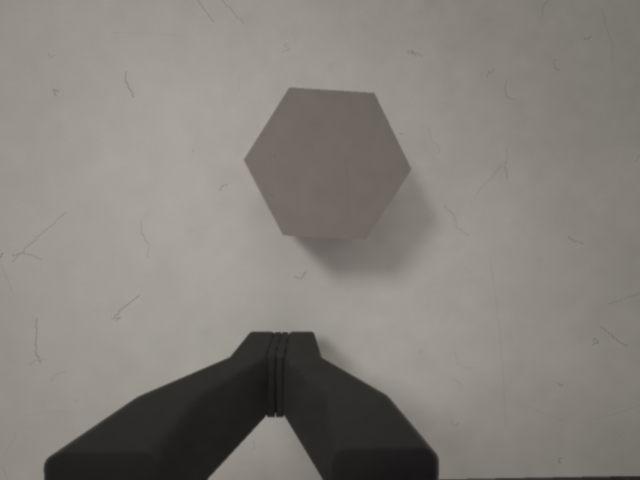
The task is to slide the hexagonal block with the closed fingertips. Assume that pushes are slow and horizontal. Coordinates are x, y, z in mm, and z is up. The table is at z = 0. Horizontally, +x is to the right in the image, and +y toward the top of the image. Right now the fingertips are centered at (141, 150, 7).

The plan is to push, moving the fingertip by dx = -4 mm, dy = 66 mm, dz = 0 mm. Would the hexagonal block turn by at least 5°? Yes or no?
Yes

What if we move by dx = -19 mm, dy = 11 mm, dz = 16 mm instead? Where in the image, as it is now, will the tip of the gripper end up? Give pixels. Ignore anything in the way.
(213, 345)

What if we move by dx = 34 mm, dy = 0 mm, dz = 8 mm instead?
(379, 366)

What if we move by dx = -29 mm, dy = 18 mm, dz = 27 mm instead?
(163, 339)

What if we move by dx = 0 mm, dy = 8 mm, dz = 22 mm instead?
(274, 363)

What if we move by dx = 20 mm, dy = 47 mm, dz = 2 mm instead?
(337, 228)
